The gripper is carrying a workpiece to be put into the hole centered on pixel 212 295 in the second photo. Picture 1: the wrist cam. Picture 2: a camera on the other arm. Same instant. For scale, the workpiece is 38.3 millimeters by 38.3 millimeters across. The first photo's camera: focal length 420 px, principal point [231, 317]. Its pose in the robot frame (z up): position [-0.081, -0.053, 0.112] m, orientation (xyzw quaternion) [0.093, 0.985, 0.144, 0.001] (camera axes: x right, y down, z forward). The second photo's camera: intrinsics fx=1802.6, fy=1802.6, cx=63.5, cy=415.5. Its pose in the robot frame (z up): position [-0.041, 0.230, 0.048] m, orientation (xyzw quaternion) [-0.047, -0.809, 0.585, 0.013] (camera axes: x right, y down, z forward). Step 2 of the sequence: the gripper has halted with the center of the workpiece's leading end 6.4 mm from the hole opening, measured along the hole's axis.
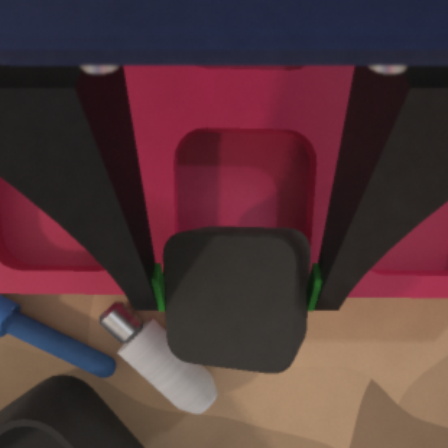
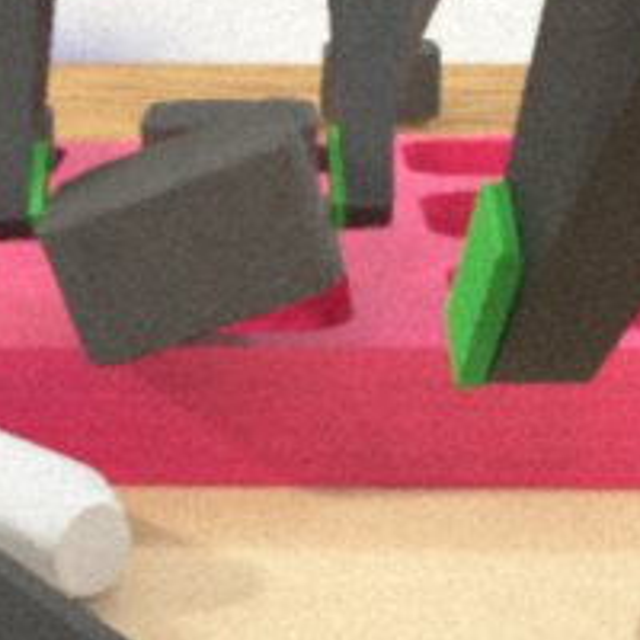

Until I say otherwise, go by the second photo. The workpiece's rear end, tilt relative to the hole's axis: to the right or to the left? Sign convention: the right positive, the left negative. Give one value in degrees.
-20
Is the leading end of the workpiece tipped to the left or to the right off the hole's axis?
right
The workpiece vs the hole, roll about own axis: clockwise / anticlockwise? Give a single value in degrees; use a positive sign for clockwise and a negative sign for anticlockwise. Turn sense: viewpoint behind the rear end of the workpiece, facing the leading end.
-1
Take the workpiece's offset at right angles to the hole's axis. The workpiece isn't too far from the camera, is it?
No, it isn't.
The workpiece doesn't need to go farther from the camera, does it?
Yes, it does.
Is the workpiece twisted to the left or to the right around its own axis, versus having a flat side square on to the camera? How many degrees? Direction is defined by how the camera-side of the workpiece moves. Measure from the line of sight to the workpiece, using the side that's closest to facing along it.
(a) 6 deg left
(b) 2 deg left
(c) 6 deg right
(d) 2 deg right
a
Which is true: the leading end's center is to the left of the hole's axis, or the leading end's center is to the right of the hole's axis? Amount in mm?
right, 0.8 mm
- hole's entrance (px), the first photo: [244, 204]
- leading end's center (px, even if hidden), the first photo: [248, 288]
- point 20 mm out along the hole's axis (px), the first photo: [248, 206]
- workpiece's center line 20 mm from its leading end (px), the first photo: [228, 303]
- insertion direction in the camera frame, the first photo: [-0.02, -0.28, 0.96]
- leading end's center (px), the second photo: [217, 297]
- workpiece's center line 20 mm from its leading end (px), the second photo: [169, 170]
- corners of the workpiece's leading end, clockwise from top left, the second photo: [109, 306], [331, 226], [344, 286], [90, 375]
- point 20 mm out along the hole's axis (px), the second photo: [211, 172]
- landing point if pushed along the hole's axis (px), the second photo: [217, 339]
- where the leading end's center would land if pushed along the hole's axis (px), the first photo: [247, 283]
